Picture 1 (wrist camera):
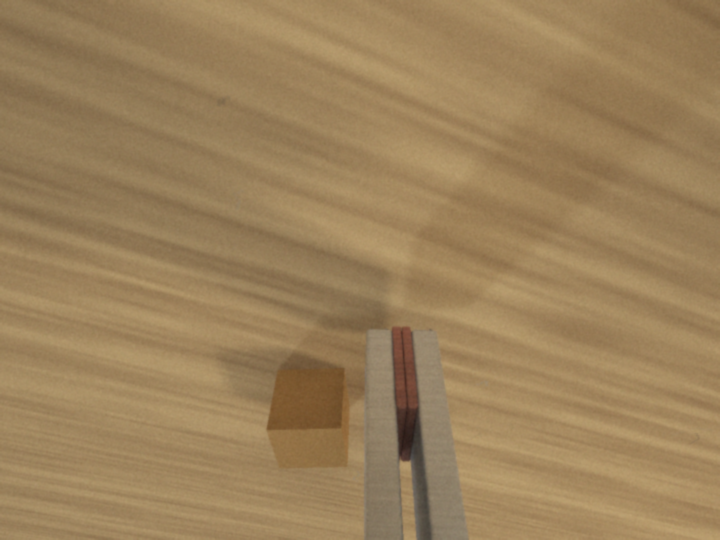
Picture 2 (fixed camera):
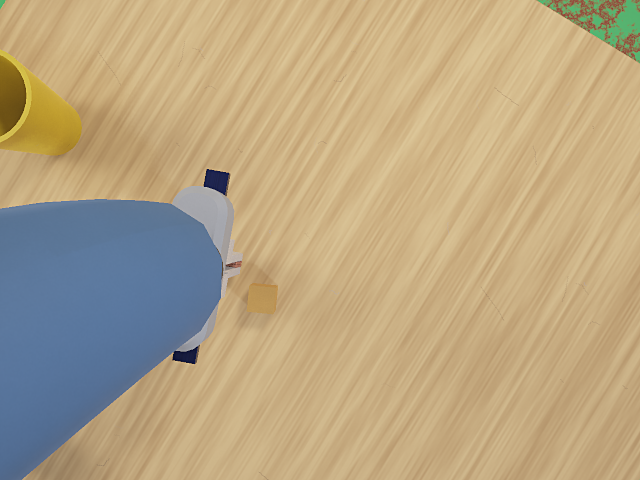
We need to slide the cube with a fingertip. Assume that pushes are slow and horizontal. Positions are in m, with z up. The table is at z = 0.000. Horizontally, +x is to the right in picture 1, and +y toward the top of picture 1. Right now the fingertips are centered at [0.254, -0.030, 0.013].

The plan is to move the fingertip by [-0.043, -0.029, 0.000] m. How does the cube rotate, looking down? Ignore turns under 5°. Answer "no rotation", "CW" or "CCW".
CCW

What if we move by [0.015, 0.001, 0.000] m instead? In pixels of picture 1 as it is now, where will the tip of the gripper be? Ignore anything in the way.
[455, 352]
